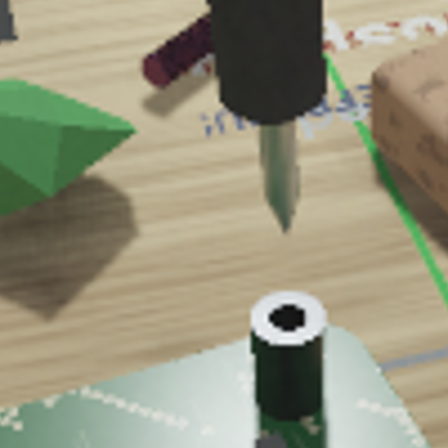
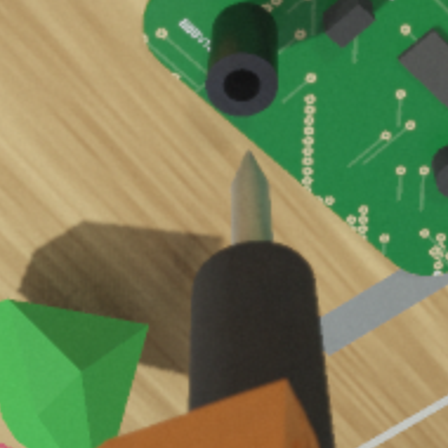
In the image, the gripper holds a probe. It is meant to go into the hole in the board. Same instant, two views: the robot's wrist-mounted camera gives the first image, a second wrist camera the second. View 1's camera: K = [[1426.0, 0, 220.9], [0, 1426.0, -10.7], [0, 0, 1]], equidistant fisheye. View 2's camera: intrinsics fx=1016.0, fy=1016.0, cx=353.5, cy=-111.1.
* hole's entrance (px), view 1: (288, 317)
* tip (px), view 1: (286, 232)
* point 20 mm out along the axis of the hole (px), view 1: (285, 184)
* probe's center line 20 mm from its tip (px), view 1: (272, 86)
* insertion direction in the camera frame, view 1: [0.04, 0.85, 0.53]
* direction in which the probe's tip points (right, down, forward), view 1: [0.09, 0.83, 0.55]
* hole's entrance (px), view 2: (241, 85)
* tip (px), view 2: (248, 152)
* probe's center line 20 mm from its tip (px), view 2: (254, 291)
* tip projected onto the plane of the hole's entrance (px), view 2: (250, 82)
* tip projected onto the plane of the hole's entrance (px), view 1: (287, 324)

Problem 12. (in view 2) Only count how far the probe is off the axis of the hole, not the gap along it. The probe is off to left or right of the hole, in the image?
Right

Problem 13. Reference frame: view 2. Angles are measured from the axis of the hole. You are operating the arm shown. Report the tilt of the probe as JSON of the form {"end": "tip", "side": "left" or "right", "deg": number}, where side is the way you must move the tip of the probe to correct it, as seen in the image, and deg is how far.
{"end": "tip", "side": "right", "deg": 3}

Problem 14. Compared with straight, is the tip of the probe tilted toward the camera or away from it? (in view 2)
The tip is tilted 2° toward the camera.

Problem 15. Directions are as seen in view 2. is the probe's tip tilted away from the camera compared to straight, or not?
no

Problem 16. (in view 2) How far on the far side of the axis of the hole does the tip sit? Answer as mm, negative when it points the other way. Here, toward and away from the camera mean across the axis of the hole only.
-0.4

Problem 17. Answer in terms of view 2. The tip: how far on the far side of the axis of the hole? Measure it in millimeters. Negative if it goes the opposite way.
-0.4
